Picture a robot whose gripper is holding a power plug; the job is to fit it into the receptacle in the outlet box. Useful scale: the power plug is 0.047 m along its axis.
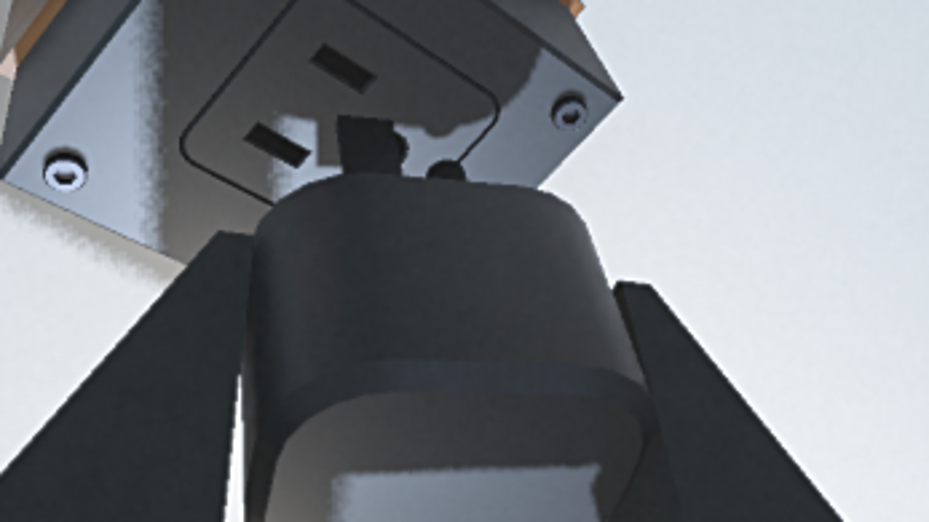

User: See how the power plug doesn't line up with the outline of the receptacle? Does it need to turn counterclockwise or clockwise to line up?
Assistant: clockwise
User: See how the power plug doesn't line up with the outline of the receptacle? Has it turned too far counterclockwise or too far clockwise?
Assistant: counterclockwise
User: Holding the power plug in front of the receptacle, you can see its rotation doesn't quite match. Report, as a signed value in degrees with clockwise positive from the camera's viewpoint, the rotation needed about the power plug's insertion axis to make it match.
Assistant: +28.2 degrees
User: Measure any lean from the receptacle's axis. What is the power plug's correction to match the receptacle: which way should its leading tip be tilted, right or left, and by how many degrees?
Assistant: Left, 3.1 degrees
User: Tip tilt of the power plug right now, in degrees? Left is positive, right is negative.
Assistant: -3.1°
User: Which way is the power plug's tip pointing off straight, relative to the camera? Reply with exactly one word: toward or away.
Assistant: toward
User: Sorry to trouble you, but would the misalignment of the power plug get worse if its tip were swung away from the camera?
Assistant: No
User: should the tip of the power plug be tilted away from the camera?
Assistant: yes
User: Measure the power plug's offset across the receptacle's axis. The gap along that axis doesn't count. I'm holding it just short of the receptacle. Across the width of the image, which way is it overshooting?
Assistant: To the right.
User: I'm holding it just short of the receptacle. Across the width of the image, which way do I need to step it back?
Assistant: To the left.
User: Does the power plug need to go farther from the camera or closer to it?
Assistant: Closer to the camera, by 4.1 mm.
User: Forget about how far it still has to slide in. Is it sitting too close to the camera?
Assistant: No
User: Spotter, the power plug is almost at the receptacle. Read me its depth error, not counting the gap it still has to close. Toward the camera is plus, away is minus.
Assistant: -4.1 mm
